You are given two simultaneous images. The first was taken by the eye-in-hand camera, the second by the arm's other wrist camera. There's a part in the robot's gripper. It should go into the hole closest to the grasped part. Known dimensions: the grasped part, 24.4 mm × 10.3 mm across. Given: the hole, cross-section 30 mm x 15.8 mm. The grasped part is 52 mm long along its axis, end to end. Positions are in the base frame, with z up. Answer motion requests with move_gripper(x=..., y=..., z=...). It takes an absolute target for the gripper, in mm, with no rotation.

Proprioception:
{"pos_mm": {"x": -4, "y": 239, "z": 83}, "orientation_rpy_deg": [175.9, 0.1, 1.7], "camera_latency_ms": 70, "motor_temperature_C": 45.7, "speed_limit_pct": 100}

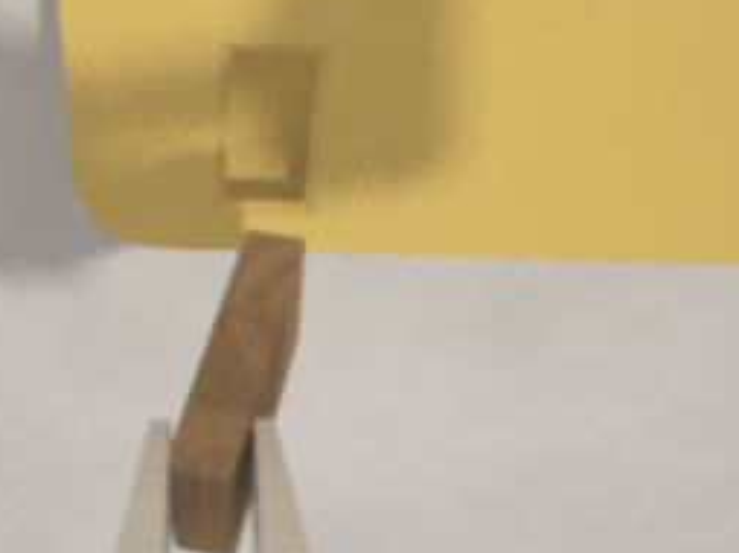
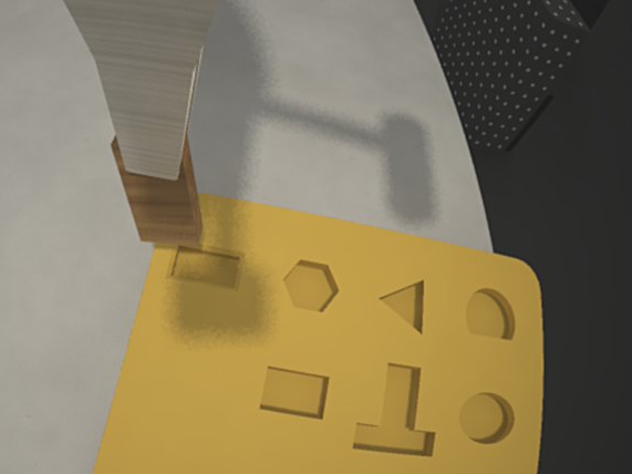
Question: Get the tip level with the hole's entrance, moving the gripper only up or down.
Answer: move_gripper(x=-4, y=239, z=56)
